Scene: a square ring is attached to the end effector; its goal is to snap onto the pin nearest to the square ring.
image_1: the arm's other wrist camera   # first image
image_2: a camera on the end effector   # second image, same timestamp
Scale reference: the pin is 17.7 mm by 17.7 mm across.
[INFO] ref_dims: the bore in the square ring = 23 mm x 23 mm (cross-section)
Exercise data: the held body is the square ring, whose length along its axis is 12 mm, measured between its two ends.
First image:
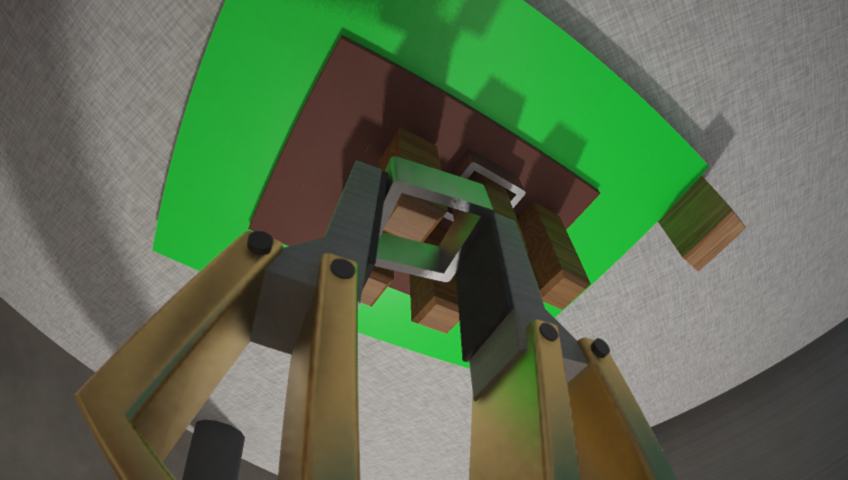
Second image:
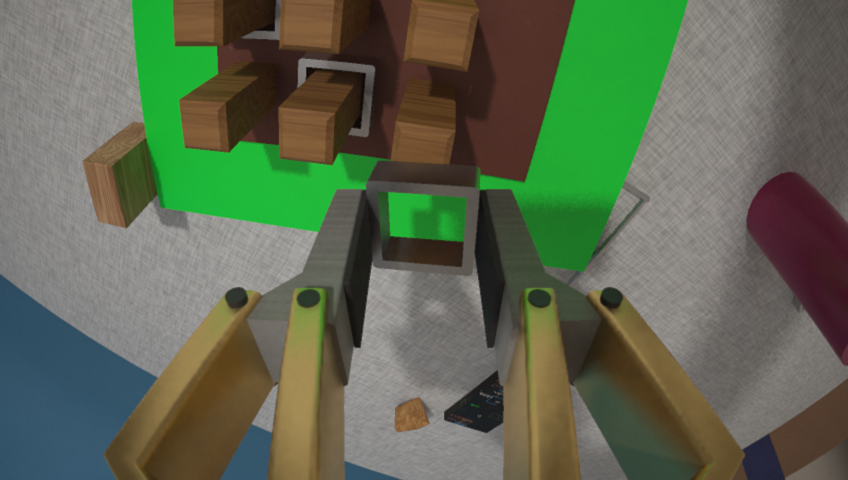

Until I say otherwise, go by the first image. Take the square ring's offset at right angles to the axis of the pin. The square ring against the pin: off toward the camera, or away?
toward the camera

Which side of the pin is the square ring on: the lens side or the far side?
the lens side

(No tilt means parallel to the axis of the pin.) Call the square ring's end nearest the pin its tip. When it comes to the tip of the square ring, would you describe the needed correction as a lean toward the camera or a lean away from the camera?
Away

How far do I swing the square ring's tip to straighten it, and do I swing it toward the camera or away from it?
2°, away from the camera

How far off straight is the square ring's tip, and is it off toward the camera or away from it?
2°, toward the camera

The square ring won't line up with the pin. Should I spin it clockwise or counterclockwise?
Spin it 8° clockwise.

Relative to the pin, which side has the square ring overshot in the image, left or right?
Right

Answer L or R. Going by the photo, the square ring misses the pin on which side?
R

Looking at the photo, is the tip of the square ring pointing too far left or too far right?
It's pointing too far left.
